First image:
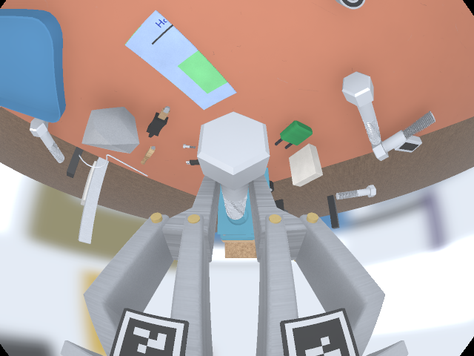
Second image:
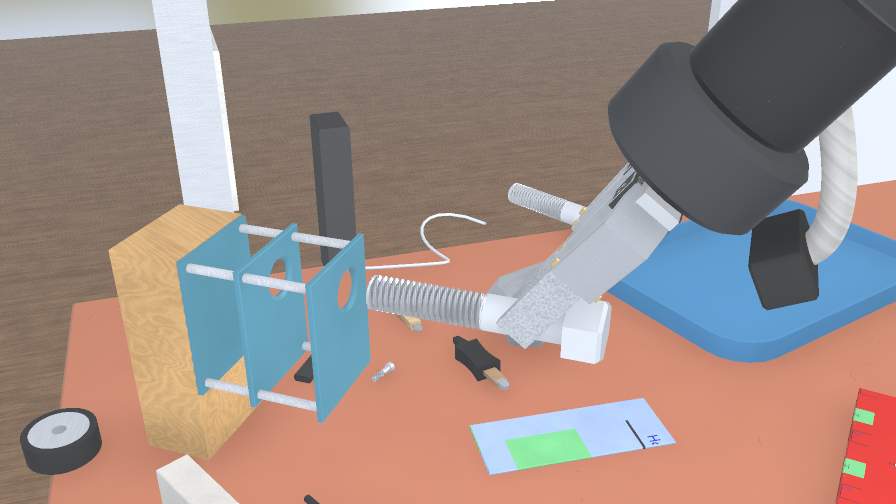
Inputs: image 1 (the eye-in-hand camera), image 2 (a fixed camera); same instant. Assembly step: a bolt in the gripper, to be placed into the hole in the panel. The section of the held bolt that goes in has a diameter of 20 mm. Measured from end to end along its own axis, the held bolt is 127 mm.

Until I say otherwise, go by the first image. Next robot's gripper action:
Shift the bolt 2.8 mm right. Then slide it straight in.
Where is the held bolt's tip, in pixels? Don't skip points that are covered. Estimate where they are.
x=235, y=211
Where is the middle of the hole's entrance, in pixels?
x=237, y=214
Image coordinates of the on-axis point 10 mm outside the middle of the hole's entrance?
x=238, y=212
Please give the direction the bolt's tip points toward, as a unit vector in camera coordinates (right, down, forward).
[0.01, 0.44, 0.90]
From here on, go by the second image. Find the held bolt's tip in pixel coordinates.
x=372, y=292
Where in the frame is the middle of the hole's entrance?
x=348, y=289
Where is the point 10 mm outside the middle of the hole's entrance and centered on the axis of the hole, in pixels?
x=364, y=292
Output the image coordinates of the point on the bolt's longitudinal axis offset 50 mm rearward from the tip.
x=460, y=307
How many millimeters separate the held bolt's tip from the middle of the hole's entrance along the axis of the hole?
13.3 mm
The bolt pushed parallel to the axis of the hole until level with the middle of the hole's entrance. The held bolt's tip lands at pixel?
x=350, y=288
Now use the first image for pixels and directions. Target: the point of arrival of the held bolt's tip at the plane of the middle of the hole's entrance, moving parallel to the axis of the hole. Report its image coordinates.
x=235, y=214
